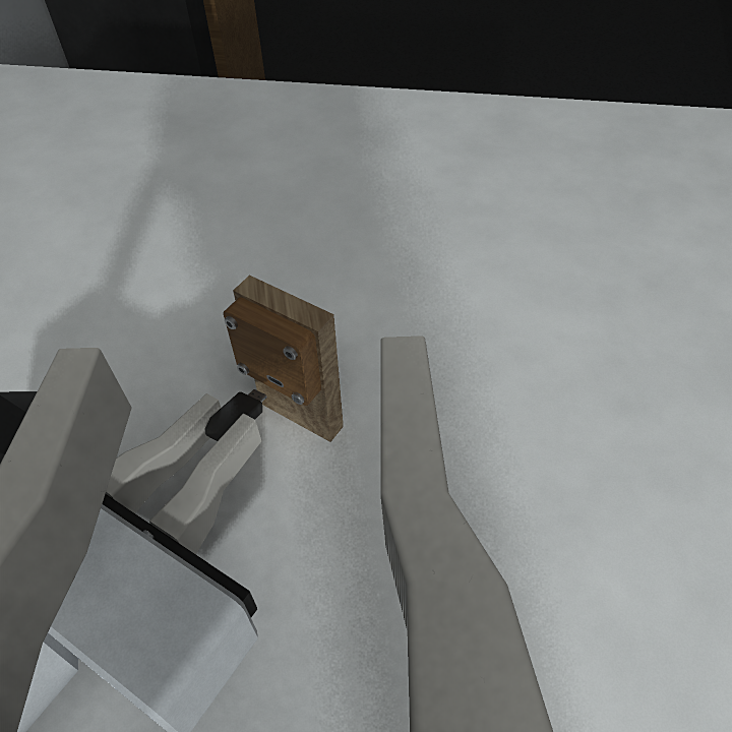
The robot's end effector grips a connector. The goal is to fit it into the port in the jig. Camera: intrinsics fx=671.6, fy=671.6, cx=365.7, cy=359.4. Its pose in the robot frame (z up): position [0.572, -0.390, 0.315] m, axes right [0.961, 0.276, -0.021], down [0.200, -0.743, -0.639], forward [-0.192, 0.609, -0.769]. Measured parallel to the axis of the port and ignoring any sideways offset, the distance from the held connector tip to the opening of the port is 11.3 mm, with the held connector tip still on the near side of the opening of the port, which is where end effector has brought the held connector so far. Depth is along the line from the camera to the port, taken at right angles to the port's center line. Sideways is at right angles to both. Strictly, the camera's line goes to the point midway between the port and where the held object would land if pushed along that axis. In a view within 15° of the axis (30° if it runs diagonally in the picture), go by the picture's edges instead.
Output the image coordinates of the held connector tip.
[260, 393]
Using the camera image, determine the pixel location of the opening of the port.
[275, 381]
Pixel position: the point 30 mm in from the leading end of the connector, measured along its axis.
[219, 430]
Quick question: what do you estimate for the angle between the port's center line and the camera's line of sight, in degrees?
65°
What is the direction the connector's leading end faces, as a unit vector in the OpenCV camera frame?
[0.50, -0.53, 0.68]
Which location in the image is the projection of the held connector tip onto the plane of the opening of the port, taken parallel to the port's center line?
[274, 377]
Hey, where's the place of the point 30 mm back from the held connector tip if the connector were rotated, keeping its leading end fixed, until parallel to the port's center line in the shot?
[219, 437]
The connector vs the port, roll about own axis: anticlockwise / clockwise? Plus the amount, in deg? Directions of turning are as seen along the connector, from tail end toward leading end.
Unclear from this view: somewhere between 21° clockwise and 7° anticlockwise. I'd look again from closer, or from another side.
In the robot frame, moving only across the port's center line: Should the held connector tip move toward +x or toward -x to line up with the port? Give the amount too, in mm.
0 mm
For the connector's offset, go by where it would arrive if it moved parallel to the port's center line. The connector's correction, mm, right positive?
1 mm
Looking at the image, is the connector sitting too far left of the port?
Yes
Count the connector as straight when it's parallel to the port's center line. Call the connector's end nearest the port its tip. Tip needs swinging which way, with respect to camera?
Toward the camera.
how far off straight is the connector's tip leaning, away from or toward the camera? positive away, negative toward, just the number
+11°
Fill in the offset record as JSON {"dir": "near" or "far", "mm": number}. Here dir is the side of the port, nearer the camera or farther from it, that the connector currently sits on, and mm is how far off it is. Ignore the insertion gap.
{"dir": "near", "mm": 2}
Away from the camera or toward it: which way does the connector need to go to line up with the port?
away
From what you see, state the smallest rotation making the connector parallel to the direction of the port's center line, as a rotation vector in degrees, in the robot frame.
[11, -3, -2]
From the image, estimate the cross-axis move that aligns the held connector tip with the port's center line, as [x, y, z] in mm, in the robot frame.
[-0.1, 0.0, -2.8]
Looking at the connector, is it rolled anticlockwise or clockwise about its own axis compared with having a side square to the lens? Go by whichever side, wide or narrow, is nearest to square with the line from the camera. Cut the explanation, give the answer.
Anticlockwise
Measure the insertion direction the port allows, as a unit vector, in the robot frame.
[0.29, 0.96, 0.00]
